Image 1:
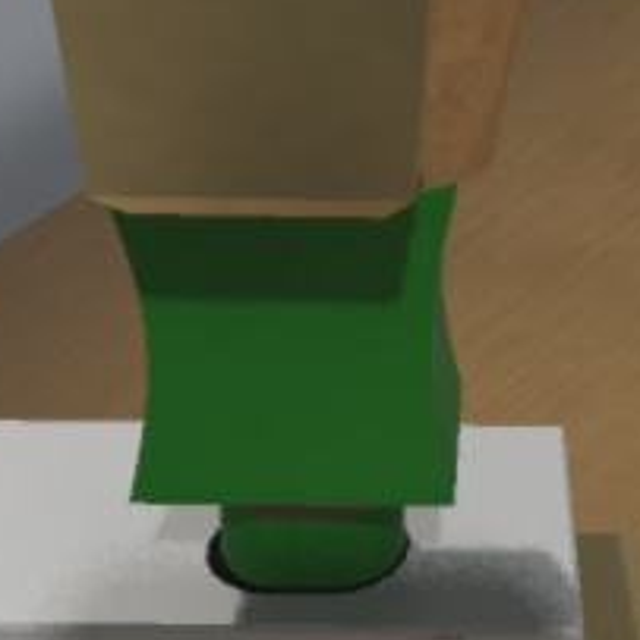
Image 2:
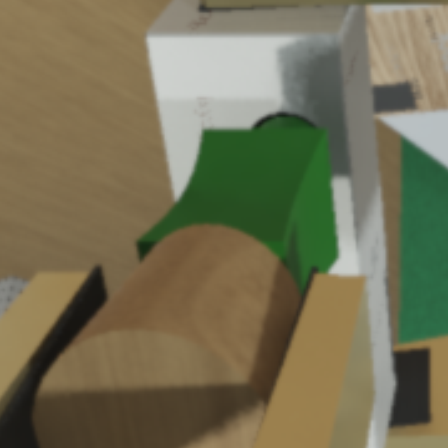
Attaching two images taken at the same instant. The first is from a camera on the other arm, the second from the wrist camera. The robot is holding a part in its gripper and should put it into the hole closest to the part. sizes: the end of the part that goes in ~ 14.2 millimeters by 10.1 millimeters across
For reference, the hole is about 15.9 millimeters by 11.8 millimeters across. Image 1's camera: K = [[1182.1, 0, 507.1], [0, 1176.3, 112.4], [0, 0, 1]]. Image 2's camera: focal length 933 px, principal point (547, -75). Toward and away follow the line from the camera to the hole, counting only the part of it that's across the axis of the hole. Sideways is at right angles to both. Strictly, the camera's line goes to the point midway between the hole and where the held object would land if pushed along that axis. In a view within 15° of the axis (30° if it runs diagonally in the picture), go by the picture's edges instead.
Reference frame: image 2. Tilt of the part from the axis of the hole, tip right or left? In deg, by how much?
0.1° right
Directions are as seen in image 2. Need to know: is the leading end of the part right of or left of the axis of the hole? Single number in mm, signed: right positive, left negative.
+0.3
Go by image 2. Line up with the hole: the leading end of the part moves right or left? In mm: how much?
0.3 mm left
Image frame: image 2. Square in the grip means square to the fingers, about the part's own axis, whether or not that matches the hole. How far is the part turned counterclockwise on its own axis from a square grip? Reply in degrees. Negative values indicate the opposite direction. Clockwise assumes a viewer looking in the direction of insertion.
+0.7
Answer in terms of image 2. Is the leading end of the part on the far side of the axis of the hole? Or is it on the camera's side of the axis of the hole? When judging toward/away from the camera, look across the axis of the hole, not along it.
Camera's side
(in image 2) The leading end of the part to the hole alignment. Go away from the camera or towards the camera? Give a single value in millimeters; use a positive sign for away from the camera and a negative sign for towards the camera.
+0.7
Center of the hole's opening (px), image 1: (308, 545)
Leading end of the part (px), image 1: (314, 547)
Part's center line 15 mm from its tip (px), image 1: (308, 375)
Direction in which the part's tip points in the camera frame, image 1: [-0.02, 0.96, 0.27]
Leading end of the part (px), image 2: (290, 154)
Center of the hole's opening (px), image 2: (287, 156)
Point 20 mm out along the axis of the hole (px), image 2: (249, 247)
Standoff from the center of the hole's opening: 0.2 mm
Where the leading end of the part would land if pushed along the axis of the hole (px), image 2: (290, 153)
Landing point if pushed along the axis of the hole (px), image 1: (314, 549)
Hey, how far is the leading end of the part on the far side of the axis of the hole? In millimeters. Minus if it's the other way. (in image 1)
-0.6
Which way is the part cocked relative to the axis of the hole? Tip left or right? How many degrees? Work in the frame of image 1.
0.0°
